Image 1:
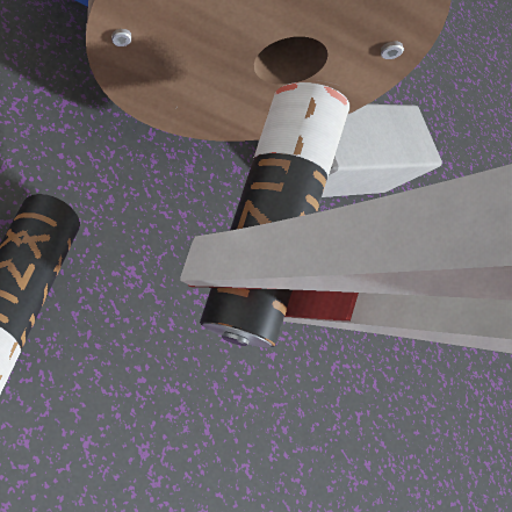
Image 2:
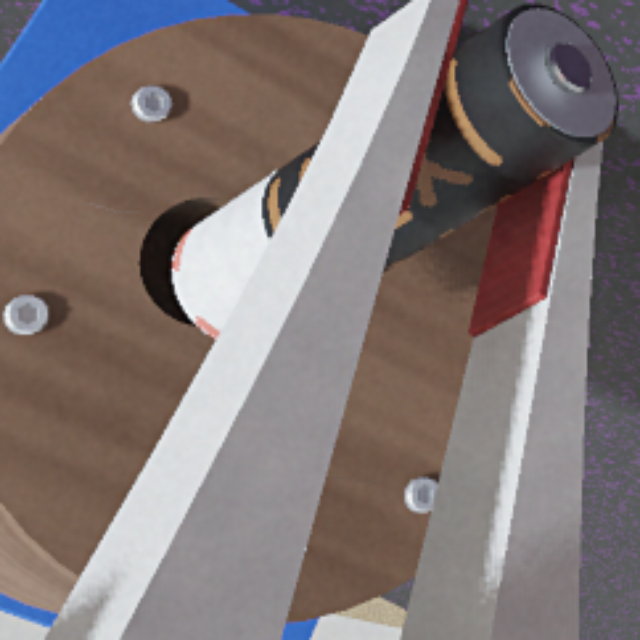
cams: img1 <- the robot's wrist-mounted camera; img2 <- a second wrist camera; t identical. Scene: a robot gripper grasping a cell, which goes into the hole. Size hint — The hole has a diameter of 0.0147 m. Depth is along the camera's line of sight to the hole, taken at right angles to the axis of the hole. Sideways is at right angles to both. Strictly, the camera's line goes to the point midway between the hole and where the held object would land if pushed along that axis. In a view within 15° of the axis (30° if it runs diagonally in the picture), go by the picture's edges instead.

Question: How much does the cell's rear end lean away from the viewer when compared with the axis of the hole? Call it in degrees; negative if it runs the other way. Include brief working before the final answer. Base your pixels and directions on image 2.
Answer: If it were straight, the cell would be seen about 21° from end-on
It's seen about 40° from end-on
Its rear end leans 40 - 21 = 19° away from the viewer, so its leading end points toward the viewer
Answer: 19

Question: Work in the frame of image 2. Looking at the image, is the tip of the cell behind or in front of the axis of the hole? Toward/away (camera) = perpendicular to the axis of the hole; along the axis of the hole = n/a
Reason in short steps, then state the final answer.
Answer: Image 2: leading end at (234, 283), hole at (208, 261)
Image 1: leading end at (311, 100), hole at (290, 61)
Let g be the gap along the axis, d the offset away from image 2's camera, and s the offset downward in image 2
s ≈ 3.3 mm
In image 2 it looks 1.3 mm out along the axis: 0.34 g + 0.94 d - 0.02 s = 1.3
In image 1 it looks 8.1 mm out along the axis: 0.76 g + 0.03 d - 0.65 s = 8.1
Solving: g = 13.6 mm, d = -3.5 mm
Answer: In front

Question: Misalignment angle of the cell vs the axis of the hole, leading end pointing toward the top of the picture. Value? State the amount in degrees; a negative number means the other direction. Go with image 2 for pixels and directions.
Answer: -7

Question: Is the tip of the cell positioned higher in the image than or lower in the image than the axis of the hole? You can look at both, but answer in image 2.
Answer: Lower
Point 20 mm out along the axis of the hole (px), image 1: (296, 139)
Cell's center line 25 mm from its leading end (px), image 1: (274, 214)
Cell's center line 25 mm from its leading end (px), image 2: (386, 185)
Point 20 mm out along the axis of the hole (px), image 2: (274, 231)
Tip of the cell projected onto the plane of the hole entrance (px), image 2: (191, 301)
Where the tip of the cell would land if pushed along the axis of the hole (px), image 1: (306, 47)

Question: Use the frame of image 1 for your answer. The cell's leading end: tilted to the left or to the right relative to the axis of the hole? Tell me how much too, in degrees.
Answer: 19° right
